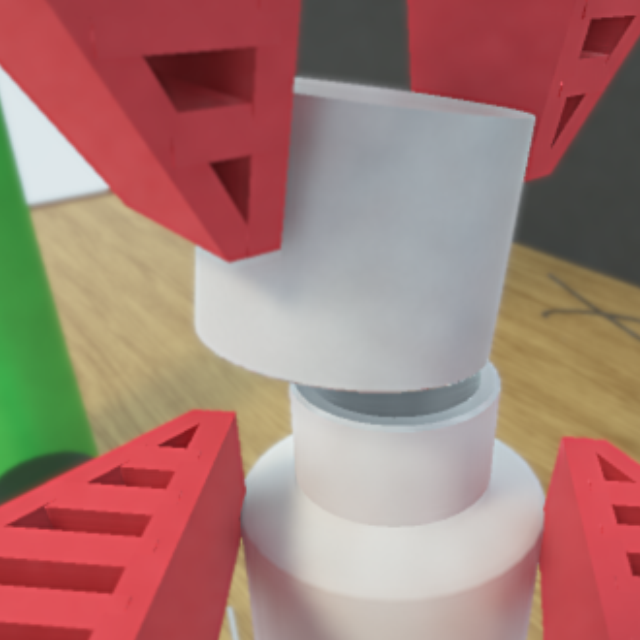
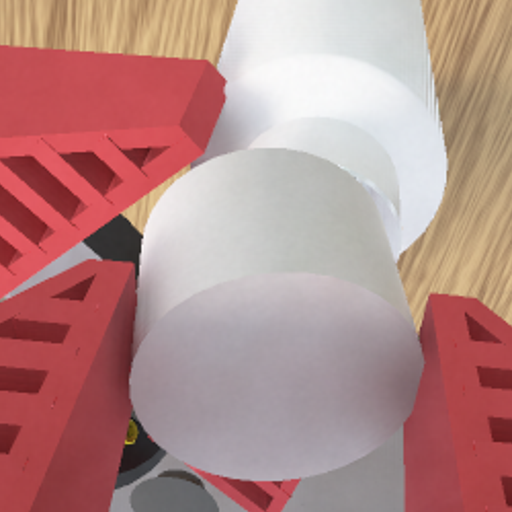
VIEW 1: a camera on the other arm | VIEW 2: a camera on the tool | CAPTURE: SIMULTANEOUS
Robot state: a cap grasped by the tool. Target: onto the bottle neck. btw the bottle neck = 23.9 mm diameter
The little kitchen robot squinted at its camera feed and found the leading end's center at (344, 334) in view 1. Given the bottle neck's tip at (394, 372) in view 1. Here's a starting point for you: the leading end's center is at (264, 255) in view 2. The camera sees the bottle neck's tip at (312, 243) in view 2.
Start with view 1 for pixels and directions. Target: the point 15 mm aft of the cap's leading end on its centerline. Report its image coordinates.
(359, 187)

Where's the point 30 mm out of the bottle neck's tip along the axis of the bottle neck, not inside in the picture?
(400, 83)

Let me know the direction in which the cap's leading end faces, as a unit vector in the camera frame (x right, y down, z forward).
[-0.12, 0.88, 0.45]

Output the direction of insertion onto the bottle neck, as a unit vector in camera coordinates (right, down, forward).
[-0.01, 0.84, 0.55]

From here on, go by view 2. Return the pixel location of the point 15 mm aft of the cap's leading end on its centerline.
(272, 334)

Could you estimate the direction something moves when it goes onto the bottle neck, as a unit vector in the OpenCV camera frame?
[0.08, -0.64, 0.76]

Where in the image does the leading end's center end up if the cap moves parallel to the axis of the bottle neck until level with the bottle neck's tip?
(268, 228)

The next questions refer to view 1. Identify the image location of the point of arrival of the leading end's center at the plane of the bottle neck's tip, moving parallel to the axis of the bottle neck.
(345, 384)

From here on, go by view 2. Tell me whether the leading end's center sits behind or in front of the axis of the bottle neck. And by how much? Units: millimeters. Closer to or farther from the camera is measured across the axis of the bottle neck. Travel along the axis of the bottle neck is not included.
in front, 1.6 mm

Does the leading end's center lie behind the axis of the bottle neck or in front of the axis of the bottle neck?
in front

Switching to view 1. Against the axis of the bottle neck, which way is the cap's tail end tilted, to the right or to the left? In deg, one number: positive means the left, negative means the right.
-6.3

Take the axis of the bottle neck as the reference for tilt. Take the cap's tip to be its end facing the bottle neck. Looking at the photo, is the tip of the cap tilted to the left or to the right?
To the left.

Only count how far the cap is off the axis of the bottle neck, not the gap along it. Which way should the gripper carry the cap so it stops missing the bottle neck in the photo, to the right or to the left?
It should carry it to the right.

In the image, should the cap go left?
No
